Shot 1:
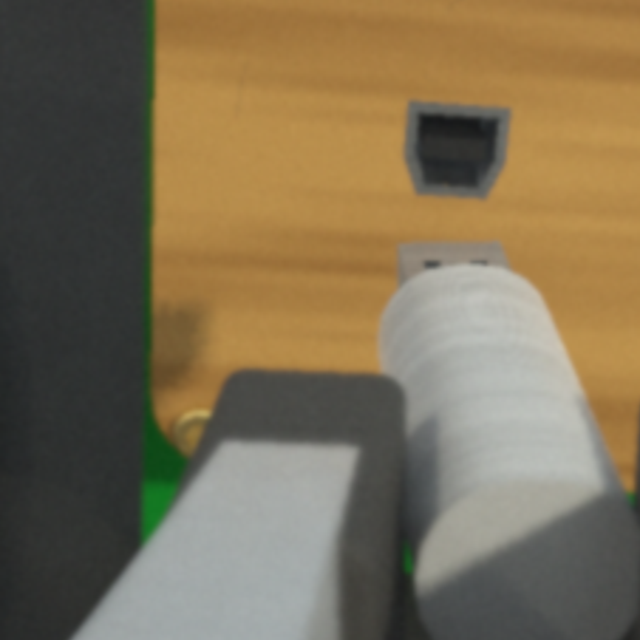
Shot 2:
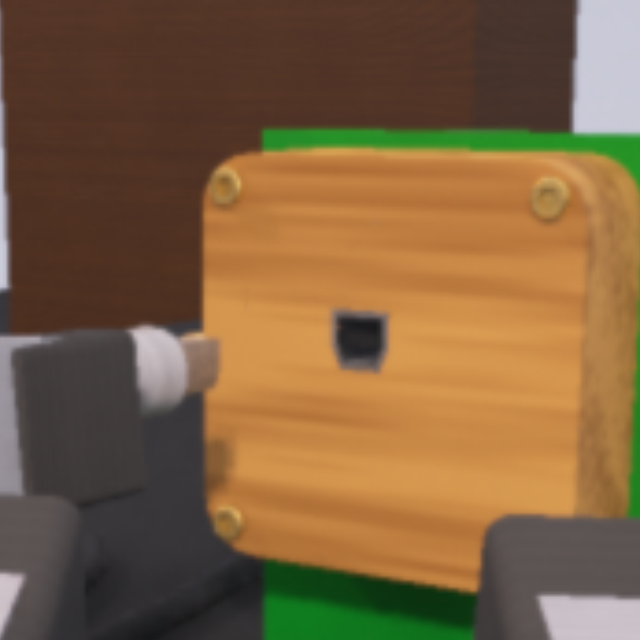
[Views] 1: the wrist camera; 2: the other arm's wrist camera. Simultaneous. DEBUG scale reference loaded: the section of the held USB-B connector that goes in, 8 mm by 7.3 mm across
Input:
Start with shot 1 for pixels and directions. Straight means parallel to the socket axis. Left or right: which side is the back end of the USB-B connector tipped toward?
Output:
Right
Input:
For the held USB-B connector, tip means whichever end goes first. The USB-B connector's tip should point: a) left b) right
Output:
b
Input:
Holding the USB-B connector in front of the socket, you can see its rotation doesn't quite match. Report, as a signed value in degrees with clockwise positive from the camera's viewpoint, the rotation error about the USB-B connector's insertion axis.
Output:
-4 degrees
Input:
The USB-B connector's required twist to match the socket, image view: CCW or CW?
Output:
CW
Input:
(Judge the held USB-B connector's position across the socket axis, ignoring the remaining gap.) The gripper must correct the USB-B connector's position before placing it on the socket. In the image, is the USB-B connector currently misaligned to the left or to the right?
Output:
To the left
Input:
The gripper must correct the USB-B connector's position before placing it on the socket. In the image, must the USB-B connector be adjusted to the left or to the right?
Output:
To the right
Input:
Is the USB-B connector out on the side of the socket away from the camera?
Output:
No
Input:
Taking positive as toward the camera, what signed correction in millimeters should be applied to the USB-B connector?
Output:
-3 mm
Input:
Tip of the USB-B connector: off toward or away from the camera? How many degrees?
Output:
Away, 2°
